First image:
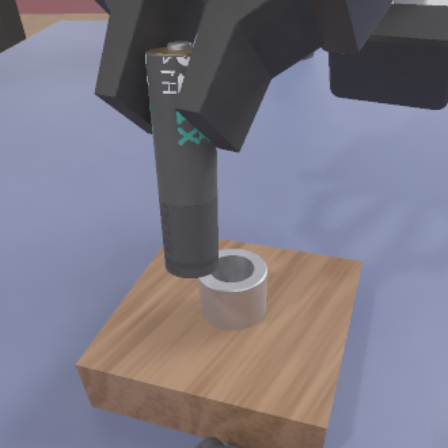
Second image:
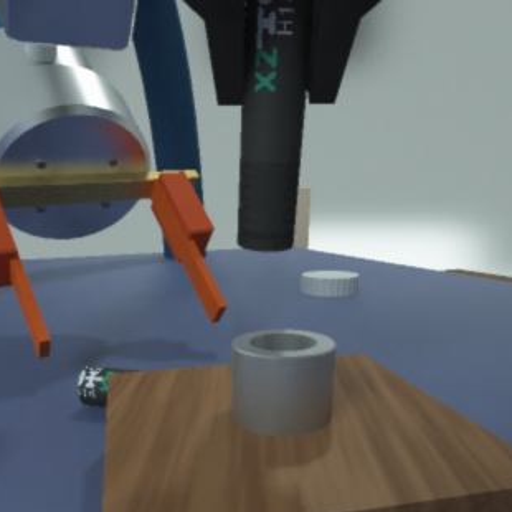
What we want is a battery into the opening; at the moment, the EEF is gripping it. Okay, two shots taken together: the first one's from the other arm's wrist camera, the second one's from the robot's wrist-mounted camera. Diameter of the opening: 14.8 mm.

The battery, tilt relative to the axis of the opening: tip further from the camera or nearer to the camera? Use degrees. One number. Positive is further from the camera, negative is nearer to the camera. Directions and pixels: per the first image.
-7
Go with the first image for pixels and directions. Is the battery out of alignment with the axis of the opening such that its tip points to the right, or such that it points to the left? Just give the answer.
left
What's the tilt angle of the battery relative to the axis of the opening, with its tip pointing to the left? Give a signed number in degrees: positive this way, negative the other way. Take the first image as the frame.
+2
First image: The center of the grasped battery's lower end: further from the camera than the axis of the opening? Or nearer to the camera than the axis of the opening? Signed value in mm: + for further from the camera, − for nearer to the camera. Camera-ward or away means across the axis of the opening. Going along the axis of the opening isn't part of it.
-22.0
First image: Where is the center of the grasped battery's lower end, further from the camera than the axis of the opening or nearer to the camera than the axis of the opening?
nearer
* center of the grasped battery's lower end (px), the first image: (192, 265)
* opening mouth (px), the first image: (232, 268)
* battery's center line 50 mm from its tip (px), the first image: (179, 50)
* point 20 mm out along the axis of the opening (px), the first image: (230, 214)
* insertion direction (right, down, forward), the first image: [0.04, 0.71, 0.70]
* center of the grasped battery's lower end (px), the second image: (265, 246)
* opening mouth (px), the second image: (283, 341)
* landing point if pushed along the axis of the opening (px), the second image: (264, 317)
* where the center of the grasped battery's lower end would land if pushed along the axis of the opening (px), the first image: (197, 316)
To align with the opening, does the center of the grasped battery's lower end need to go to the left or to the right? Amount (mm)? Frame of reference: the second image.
right, 4.6 mm
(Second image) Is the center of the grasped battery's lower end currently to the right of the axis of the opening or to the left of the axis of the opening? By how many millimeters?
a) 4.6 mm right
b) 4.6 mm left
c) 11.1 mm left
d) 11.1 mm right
b
